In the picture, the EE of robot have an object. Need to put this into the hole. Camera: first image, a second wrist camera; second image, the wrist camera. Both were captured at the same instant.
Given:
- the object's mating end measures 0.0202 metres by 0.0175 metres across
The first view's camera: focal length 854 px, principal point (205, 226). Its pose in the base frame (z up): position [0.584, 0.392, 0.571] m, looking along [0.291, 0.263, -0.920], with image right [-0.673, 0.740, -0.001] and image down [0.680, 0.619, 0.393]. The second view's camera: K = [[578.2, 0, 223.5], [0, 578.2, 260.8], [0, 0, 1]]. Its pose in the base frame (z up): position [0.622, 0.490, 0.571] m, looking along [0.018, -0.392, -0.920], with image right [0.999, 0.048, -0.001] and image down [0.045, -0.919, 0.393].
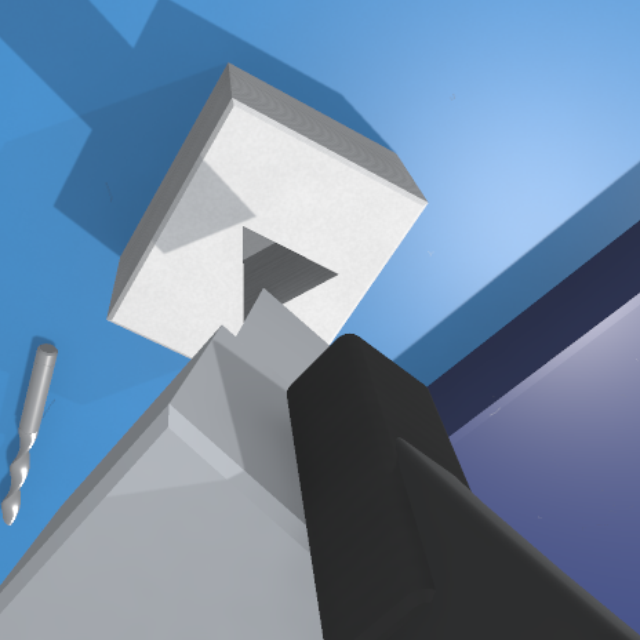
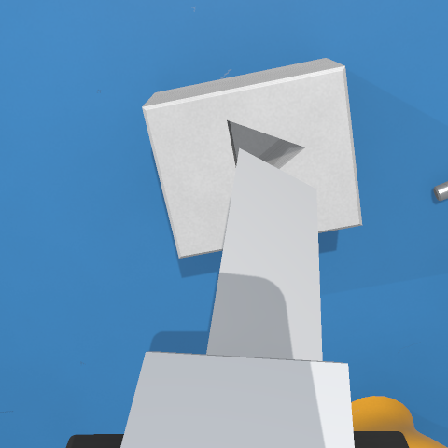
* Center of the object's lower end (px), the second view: (265, 187)
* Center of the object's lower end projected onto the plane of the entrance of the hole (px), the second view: (258, 158)
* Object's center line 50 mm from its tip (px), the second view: (250, 357)
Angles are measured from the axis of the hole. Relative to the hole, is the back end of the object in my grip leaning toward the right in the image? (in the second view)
No
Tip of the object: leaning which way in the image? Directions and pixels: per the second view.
Right
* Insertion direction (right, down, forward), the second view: [0.00, -0.39, 0.92]
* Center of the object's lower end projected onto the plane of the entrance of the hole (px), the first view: (273, 274)
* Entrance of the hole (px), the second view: (258, 156)
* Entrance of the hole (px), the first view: (275, 275)
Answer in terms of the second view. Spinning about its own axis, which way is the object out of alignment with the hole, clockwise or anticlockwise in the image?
It's out clockwise.
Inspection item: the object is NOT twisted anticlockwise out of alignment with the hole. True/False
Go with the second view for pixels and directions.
True
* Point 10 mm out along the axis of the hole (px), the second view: (260, 165)
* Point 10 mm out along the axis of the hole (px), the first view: (278, 298)
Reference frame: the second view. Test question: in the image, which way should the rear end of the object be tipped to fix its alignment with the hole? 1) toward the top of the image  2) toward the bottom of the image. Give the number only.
1
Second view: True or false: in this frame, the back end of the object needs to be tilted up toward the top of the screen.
True
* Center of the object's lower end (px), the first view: (285, 350)
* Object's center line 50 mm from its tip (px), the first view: (250, 462)
